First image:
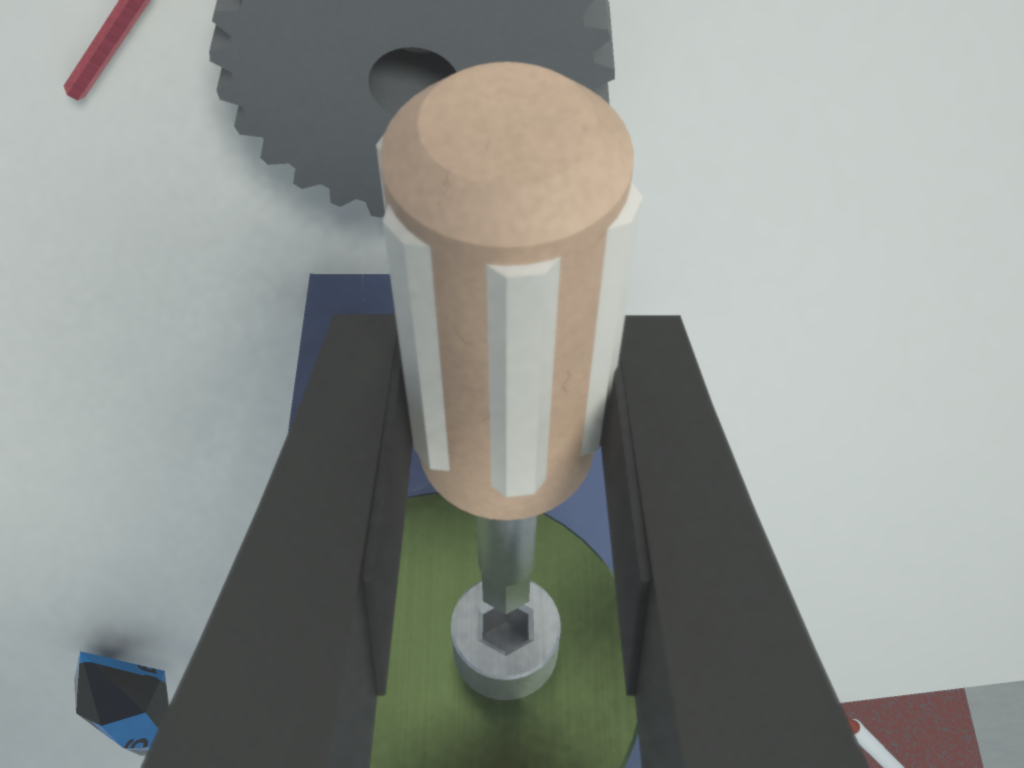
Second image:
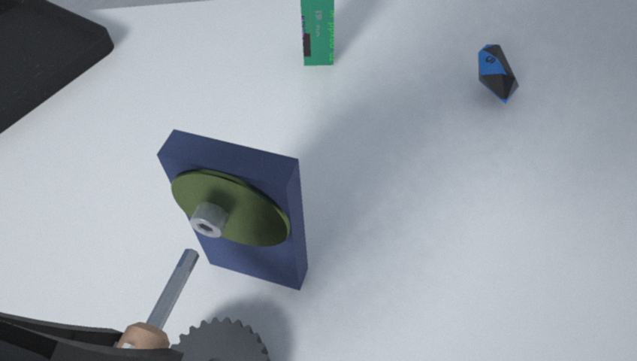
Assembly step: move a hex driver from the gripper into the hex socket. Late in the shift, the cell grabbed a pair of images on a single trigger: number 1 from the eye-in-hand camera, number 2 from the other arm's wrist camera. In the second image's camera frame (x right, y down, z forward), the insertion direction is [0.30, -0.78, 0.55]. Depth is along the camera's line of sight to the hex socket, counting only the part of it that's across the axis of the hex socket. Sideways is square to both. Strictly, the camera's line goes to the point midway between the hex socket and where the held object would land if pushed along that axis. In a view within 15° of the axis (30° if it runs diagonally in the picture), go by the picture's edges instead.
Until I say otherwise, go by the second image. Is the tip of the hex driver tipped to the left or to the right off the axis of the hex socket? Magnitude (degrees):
0 deg
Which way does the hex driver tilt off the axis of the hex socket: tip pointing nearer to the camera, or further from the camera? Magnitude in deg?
0 deg
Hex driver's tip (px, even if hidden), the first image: (506, 590)
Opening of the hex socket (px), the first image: (505, 624)
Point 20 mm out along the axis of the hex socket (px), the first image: (506, 569)
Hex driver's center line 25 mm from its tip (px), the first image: (506, 507)
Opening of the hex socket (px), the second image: (205, 228)
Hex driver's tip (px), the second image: (192, 251)
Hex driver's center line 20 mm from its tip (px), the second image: (172, 290)
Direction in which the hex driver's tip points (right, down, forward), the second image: [0.30, -0.78, 0.55]
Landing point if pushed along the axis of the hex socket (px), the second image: (205, 228)
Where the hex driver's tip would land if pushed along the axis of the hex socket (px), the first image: (505, 624)
